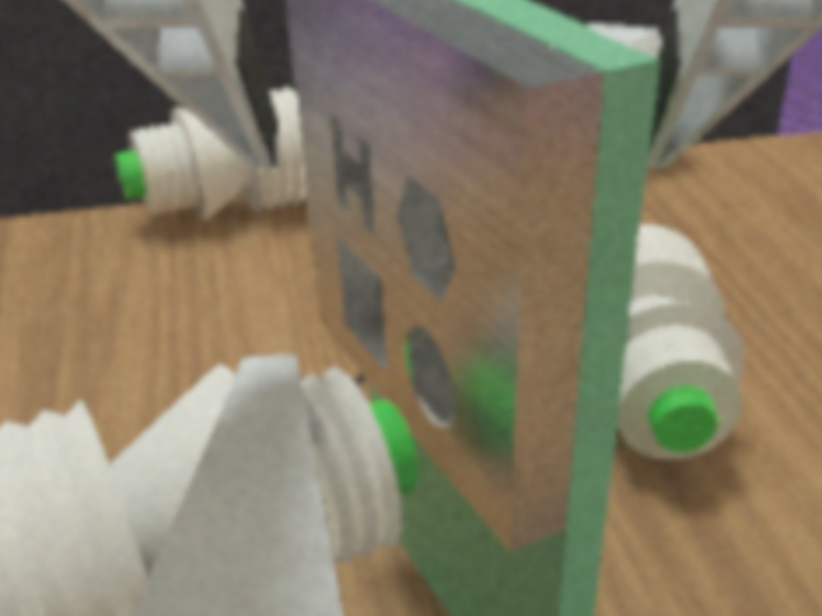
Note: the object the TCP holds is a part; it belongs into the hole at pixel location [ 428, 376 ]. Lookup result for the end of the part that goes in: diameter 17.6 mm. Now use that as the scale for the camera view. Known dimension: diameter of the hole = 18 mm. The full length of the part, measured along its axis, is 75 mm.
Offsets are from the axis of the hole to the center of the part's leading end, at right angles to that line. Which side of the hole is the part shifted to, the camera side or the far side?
The far side, 6 mm.

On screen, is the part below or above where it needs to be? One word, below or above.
below

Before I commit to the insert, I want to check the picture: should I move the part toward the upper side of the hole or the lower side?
Move it toward the upper side in the picture.

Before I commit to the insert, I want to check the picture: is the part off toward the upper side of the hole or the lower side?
It's off toward the lower side in the picture.
